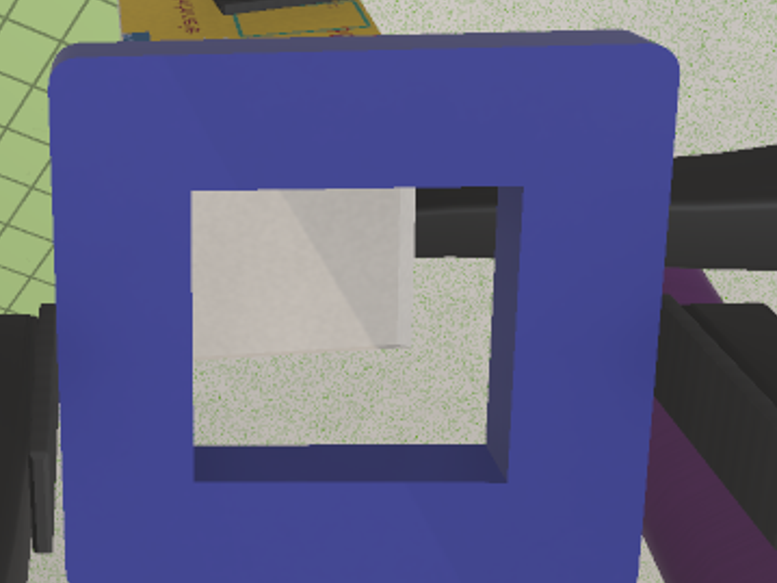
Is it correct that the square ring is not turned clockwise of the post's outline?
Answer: No
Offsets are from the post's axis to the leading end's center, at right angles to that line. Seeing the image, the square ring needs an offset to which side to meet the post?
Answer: The left
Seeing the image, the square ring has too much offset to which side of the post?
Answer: The right
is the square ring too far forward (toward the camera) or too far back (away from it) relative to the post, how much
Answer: too far forward, 1.1 mm
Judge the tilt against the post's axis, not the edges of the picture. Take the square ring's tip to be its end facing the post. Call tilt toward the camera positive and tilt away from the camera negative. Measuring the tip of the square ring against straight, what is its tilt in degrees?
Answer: -10°
